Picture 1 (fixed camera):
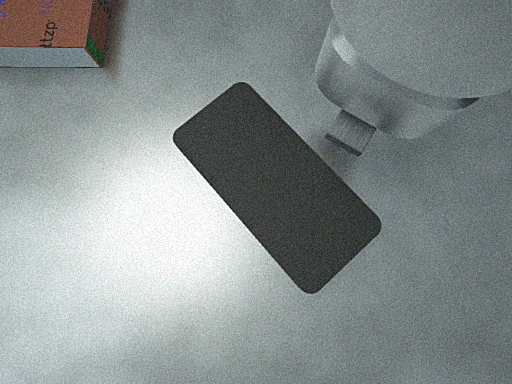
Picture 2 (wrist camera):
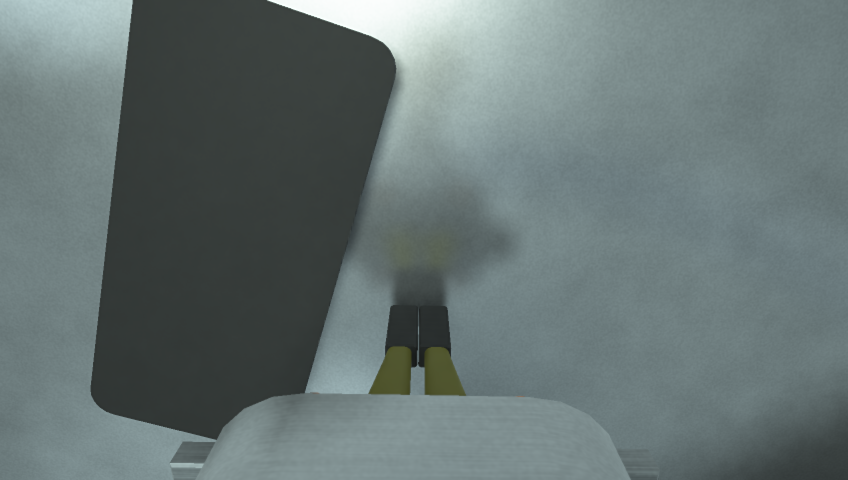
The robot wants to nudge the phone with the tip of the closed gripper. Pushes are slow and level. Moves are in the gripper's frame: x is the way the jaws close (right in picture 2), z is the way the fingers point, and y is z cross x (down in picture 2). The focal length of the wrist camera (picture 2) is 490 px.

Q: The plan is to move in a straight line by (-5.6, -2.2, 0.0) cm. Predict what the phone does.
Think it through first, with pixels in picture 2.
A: The push goes from (418, 315) to (230, 246).
In picture 2, it goes mostly left.
The center of mass is at (230, 246).
The push's line passes through the center of mass.
Pushing left, through the center of mass, slides it with almost no turn.
Answer: It slides along with almost no turn.
